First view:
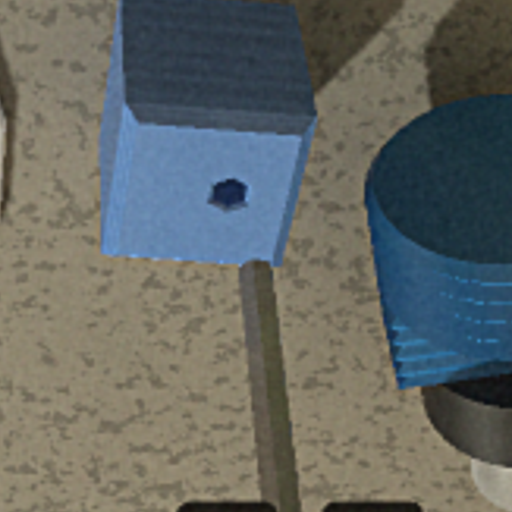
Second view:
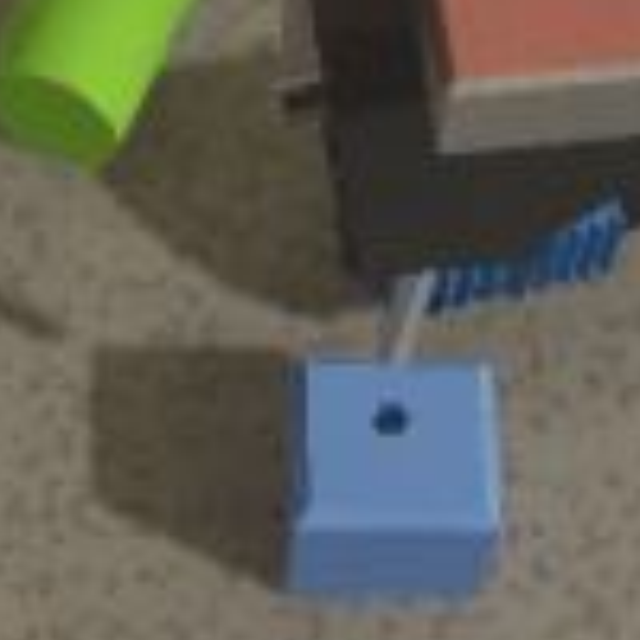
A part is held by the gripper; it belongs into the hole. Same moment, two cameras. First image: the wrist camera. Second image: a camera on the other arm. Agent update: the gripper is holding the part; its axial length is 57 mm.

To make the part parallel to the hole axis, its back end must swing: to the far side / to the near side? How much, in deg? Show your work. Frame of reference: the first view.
Tip at [255, 269]
20 mm back along its center line: [273, 433]
If it were straight, that would be at [276, 423]
The difference has a component of 9.6 px to the far side
At about 7.17 px/mm, that's 9.6 / 7.17 = 1.3 mm
Its back end leans asin(1.3 / 20) = 4° that way, so its tip points to the near side
Answer: Near side, 4°

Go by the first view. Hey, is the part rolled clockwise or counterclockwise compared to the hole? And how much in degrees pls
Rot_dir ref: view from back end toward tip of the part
Hard to tell from this view: probably between 2° counterclockwise and 30° counterclockwise. I'd look again from closer, or from another side.
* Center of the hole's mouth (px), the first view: [230, 194]
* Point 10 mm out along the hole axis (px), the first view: [238, 259]
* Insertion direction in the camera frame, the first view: [-0.01, -0.58, 0.82]
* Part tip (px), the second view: [391, 354]
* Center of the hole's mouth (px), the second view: [388, 416]
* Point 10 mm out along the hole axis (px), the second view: [396, 375]
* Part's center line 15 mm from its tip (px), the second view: [413, 284]
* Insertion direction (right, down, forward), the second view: [0.05, 0.45, 0.89]
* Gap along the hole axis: 12.0 mm
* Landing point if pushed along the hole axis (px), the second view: [382, 404]
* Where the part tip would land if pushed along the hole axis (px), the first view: [245, 191]

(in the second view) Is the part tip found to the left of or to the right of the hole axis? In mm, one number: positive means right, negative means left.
-1.0

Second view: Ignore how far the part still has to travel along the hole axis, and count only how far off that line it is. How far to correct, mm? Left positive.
-1.0 mm

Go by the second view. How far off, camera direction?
1.3 mm too far from the camera.

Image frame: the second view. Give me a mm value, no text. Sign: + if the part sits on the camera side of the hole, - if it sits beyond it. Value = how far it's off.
-1.3
